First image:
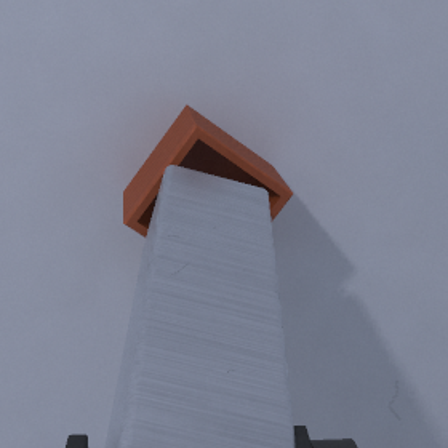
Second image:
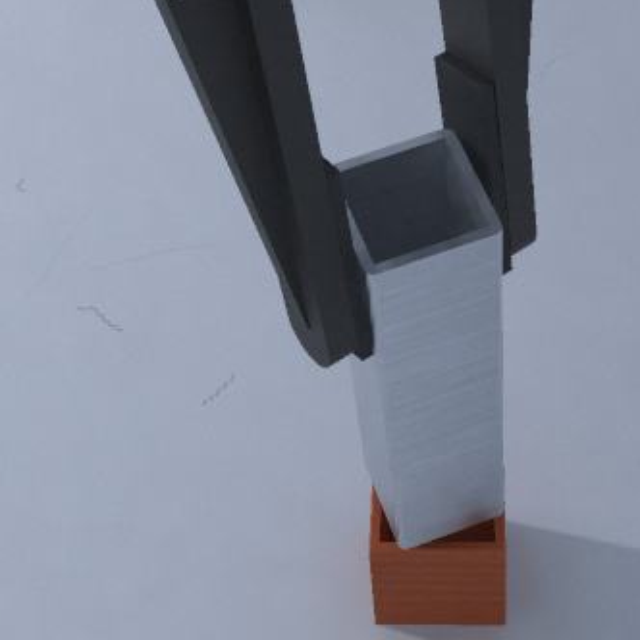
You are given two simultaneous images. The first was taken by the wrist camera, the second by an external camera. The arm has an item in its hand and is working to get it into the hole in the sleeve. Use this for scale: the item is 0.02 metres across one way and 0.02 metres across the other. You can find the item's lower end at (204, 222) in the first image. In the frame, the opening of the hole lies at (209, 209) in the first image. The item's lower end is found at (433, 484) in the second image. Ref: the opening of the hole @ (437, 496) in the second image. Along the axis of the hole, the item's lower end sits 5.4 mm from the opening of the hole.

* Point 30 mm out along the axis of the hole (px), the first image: (229, 265)
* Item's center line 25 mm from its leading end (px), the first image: (200, 294)
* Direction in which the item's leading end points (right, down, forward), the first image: [0.02, -0.43, 0.90]
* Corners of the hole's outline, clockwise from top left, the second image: (383, 452), (493, 452), (495, 542), (379, 541)
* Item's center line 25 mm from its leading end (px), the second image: (427, 416)
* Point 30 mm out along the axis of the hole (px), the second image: (432, 385)
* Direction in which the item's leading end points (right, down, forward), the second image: [0.08, 0.61, 0.79]
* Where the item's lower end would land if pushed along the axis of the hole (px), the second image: (434, 503)
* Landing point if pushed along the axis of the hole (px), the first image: (201, 213)
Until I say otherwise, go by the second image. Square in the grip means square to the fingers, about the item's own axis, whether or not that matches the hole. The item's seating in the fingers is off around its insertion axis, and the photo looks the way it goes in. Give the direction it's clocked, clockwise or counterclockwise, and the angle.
clockwise, 16°
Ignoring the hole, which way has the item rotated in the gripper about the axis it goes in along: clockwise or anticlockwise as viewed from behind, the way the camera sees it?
clockwise
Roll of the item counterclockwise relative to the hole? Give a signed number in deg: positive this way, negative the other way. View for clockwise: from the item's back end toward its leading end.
21
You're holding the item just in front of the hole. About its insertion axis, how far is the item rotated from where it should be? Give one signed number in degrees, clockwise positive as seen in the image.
-21°
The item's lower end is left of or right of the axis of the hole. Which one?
Left
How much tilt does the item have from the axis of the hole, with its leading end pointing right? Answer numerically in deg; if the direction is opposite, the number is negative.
1
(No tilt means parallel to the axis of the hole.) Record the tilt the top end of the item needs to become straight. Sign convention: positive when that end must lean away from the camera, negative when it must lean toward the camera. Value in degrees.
12°
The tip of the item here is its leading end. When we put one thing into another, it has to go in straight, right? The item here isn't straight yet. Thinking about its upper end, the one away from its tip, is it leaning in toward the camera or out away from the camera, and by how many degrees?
In toward the camera, 12 degrees.
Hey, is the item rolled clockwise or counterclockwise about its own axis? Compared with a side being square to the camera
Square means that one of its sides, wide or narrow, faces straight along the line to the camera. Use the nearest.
Counterclockwise
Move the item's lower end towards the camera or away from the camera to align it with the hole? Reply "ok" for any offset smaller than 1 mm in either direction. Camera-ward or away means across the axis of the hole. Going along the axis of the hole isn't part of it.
Away
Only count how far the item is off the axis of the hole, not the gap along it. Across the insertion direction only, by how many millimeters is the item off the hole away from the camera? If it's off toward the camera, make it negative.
-1.6 mm
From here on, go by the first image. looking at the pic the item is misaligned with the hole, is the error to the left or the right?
to the left
